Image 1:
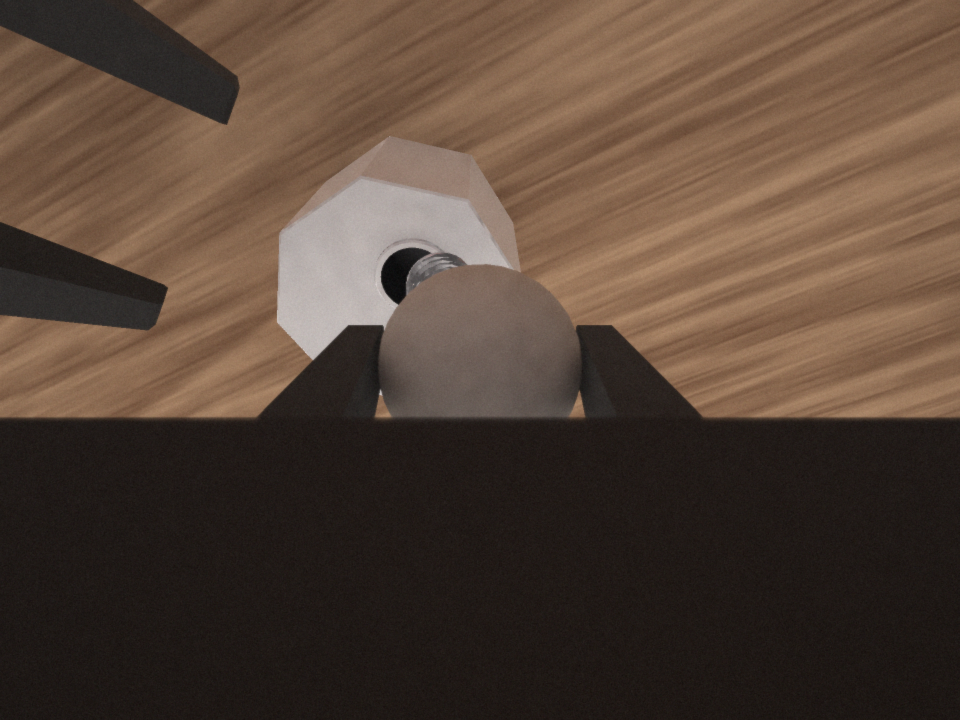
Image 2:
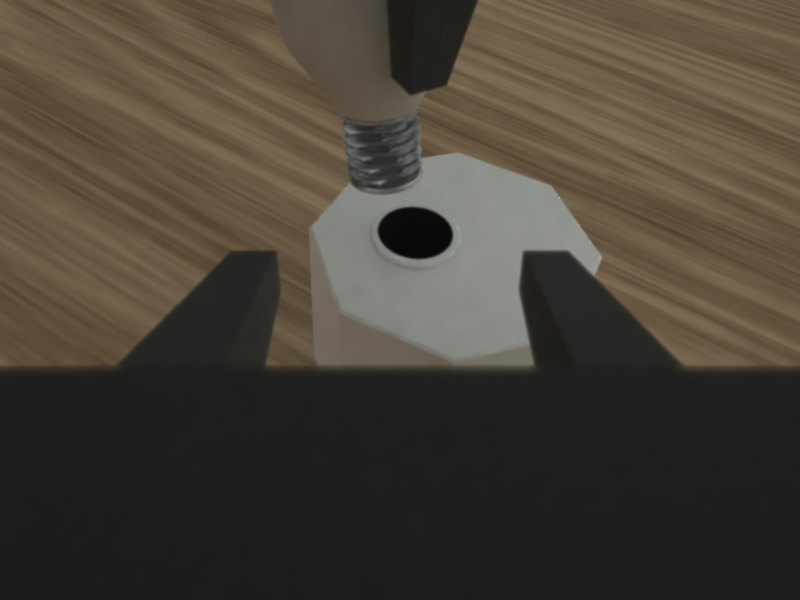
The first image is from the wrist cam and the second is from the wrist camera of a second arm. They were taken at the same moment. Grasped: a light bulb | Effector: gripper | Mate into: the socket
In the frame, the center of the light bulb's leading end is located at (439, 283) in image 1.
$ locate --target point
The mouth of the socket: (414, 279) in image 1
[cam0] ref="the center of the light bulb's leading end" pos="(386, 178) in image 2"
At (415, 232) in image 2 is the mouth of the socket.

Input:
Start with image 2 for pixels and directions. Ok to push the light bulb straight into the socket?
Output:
No. Tilt the light bulb's back end 9 deg right and 12 deg toward the camera, pivoting on its leading end. Shift the light bulb 6.5 mm right and 3.0 mm toward the camera. Then guide it straight in.
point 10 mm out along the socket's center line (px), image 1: (409, 299)
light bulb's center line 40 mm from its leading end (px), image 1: (495, 396)
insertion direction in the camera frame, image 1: [0.00, -0.54, 0.84]
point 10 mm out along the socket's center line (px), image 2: (420, 192)
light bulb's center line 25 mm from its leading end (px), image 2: (372, 39)
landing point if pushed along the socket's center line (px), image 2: (383, 218)
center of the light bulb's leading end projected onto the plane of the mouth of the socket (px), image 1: (442, 264)

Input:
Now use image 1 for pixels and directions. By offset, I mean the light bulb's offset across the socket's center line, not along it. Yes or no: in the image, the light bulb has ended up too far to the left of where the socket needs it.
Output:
No

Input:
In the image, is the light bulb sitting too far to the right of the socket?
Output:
Yes
